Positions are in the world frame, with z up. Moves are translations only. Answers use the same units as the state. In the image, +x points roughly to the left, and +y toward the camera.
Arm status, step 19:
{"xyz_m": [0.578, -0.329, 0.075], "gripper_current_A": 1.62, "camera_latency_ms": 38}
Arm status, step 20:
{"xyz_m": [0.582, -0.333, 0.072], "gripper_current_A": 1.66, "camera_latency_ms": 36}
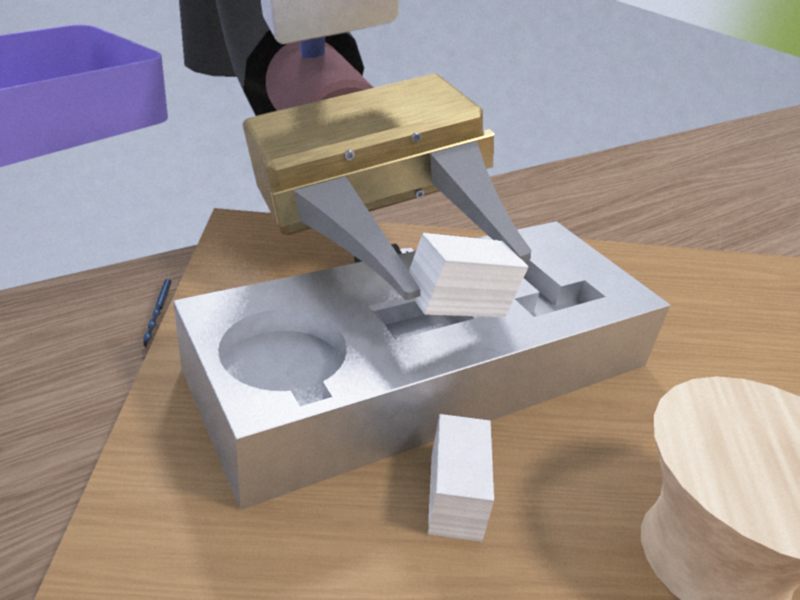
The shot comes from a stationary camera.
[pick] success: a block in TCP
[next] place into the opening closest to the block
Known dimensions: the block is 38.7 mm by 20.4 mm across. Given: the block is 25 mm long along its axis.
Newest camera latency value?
36 ms
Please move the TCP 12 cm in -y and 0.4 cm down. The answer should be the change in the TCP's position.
[0.000, -0.120, -0.004]
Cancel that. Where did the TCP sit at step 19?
[0.578, -0.329, 0.075]
